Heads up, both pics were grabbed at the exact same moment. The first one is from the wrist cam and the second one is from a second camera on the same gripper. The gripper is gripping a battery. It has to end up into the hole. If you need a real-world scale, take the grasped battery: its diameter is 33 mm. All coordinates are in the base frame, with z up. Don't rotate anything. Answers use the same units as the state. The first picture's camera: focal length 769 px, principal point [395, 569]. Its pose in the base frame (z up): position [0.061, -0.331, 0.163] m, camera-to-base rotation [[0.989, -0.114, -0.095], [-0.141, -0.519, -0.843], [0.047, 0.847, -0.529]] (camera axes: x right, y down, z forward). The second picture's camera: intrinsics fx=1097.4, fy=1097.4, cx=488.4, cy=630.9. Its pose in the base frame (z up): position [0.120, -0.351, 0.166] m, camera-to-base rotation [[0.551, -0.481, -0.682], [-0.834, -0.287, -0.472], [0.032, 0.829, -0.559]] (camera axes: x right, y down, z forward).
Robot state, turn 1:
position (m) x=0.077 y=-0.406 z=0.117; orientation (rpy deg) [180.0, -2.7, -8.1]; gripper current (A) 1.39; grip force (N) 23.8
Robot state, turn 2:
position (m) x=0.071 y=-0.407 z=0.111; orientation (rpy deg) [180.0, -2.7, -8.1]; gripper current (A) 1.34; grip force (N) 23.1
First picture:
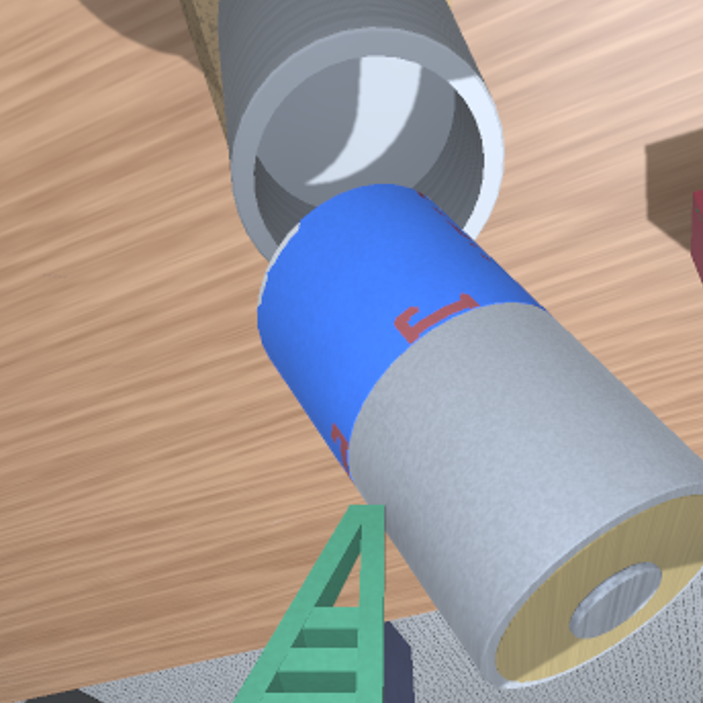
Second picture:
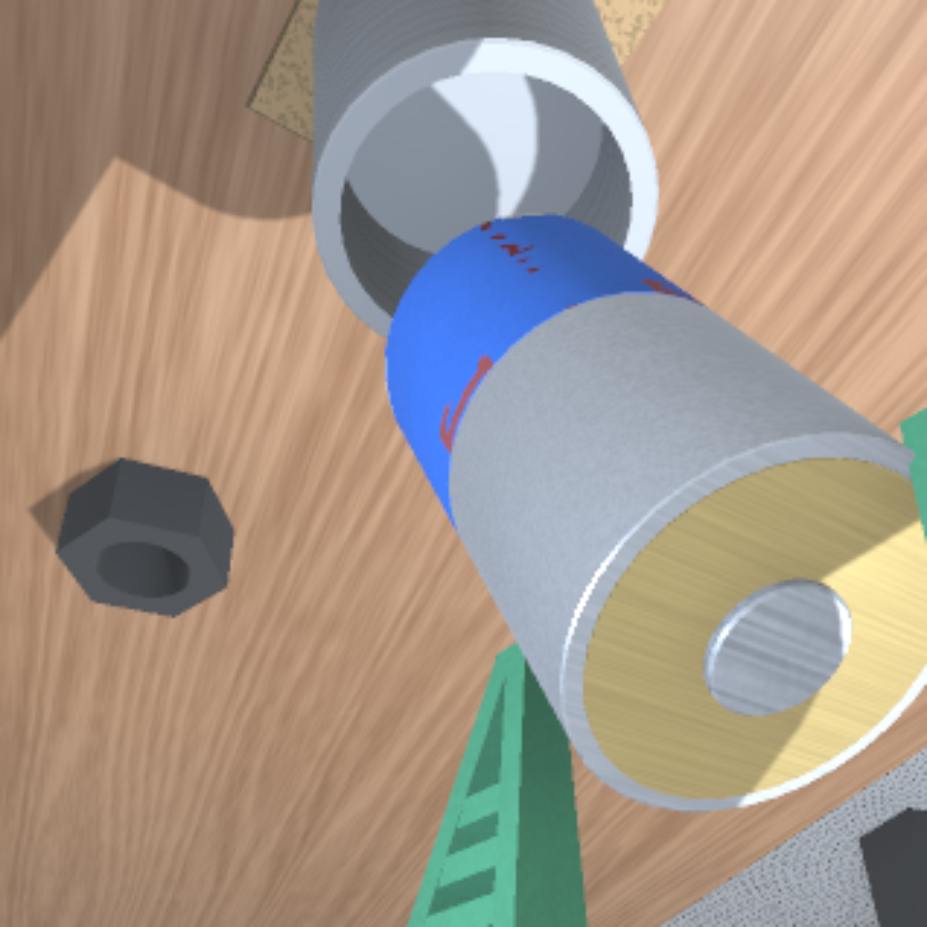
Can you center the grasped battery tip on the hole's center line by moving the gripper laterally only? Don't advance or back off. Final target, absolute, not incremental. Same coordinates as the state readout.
x=0.076 y=-0.401 z=0.110
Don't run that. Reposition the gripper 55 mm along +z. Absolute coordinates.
x=0.071 y=-0.407 z=0.166
